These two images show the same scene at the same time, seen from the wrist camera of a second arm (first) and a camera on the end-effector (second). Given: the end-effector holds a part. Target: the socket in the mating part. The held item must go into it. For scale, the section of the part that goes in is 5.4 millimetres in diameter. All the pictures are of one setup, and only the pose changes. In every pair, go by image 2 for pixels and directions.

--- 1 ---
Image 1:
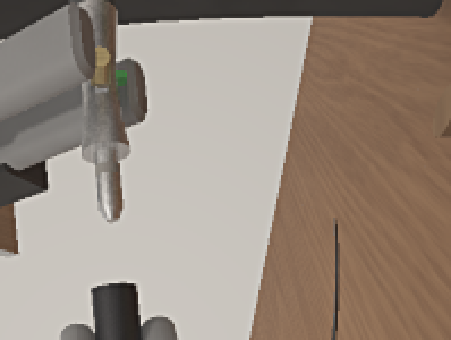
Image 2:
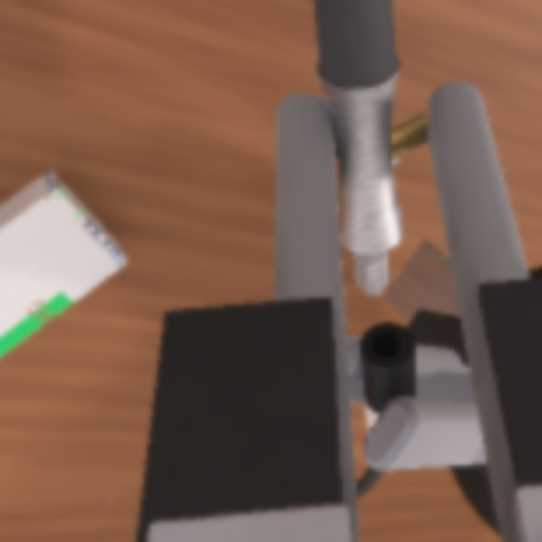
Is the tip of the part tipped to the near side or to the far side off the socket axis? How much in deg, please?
0°

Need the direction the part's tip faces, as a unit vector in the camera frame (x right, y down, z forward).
[0.03, 0.72, 0.70]

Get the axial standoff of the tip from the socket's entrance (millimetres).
15

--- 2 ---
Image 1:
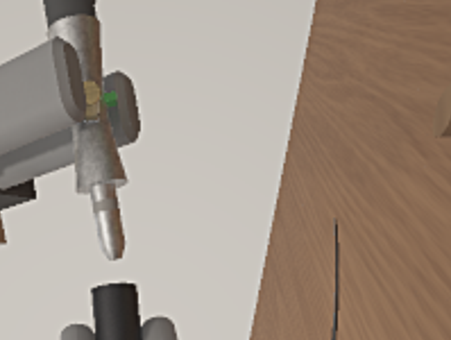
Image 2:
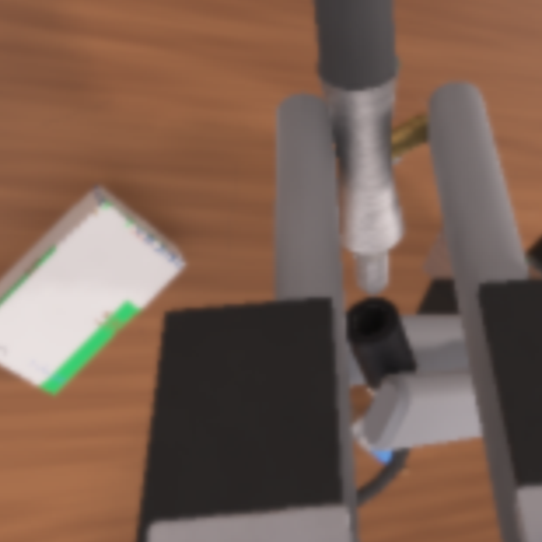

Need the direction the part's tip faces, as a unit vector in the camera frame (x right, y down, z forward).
[0.03, 0.71, 0.70]

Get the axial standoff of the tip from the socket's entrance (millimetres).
5

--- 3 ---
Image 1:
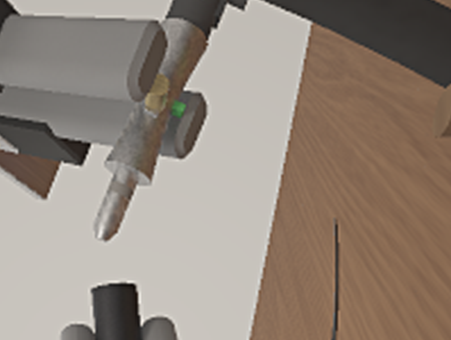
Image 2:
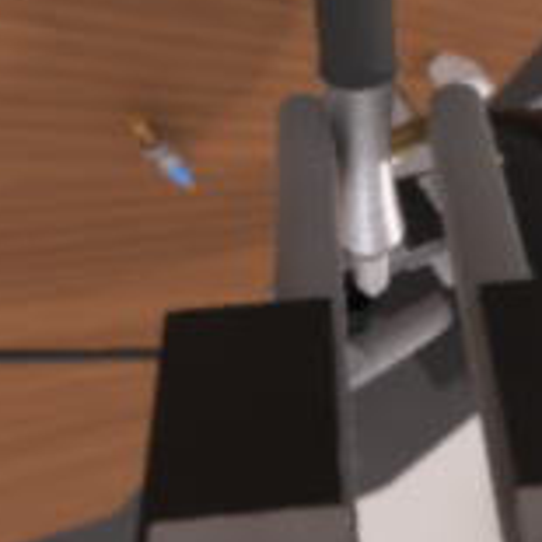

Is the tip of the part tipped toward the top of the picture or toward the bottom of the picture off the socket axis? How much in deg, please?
26° down

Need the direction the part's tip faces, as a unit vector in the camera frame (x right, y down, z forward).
[0.03, 0.71, 0.70]

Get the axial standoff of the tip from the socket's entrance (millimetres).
10

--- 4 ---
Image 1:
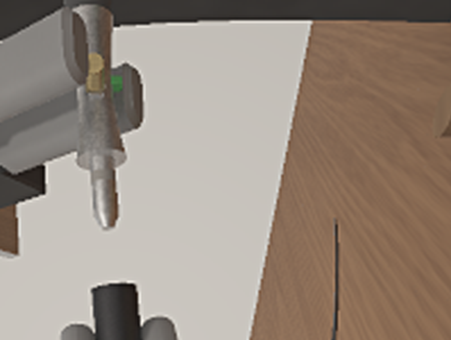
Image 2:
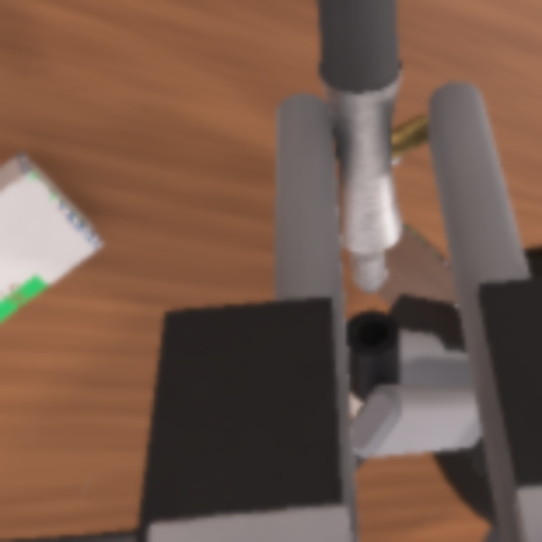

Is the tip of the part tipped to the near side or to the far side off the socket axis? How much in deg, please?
0°

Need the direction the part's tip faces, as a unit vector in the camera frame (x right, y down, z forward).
[0.01, 0.70, 0.72]

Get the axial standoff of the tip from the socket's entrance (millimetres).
13

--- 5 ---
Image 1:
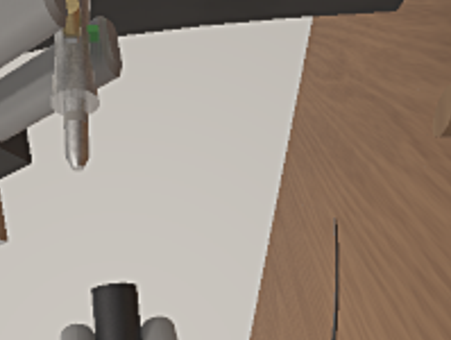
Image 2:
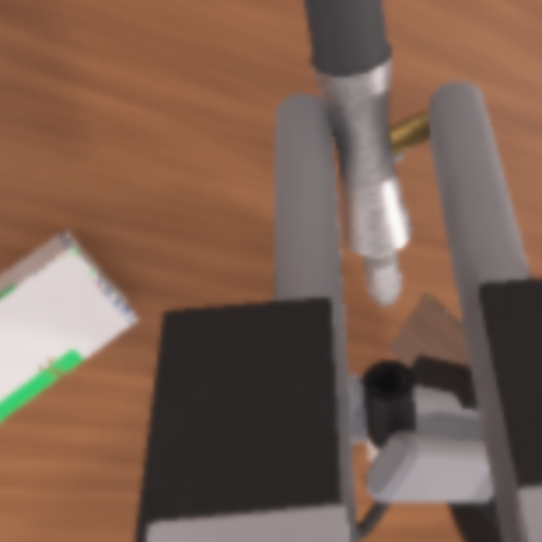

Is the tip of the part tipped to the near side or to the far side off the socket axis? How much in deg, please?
1° to the near side

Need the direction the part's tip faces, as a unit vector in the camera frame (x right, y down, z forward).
[0.10, 0.78, 0.62]

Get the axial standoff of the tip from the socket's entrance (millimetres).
27

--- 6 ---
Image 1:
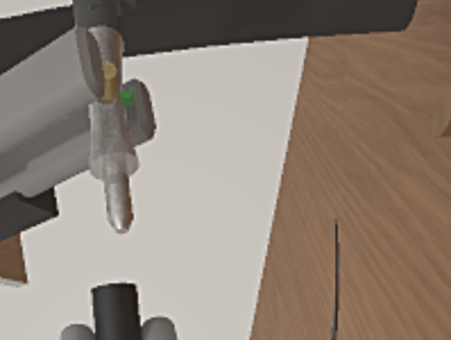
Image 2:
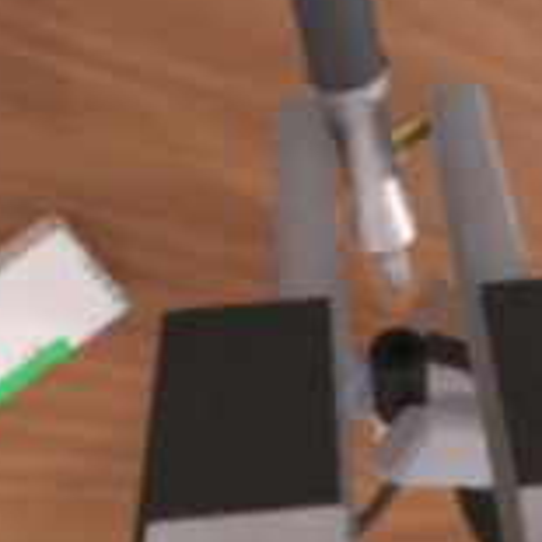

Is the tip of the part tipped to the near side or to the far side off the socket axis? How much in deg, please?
6° to the far side

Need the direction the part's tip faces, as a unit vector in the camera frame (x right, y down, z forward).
[0.15, 0.70, 0.70]

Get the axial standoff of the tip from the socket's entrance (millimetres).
11
